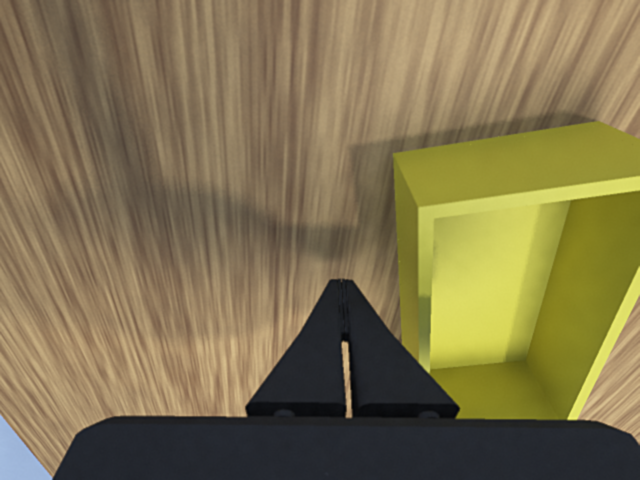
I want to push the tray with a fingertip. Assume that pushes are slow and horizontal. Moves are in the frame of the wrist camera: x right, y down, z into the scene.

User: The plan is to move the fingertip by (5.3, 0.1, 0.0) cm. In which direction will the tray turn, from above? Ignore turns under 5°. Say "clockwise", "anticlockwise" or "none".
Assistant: clockwise
